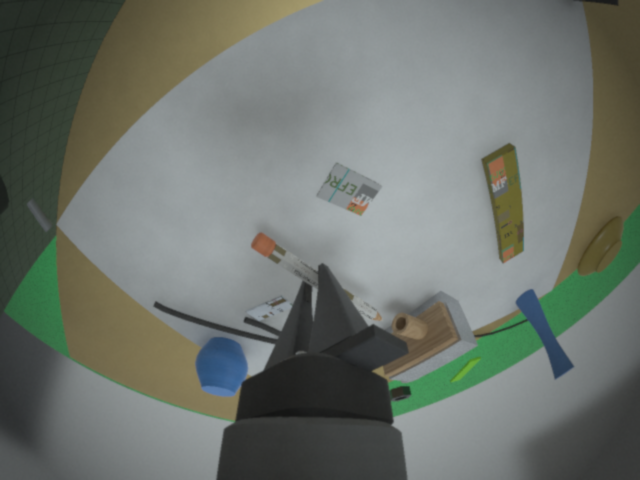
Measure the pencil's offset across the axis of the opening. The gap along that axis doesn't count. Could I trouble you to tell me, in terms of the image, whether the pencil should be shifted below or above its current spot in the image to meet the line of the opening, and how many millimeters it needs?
Above, 3 mm
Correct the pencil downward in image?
No
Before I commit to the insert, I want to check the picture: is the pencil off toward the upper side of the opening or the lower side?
It's off toward the lower side in the picture.
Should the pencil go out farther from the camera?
Yes
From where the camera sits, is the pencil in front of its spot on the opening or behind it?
in front
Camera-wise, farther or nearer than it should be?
Nearer
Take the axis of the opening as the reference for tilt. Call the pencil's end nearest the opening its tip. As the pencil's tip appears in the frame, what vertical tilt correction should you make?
Tip tilted up
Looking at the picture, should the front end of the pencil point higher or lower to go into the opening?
higher
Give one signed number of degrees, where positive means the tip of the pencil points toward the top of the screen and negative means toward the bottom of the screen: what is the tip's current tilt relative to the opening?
-8
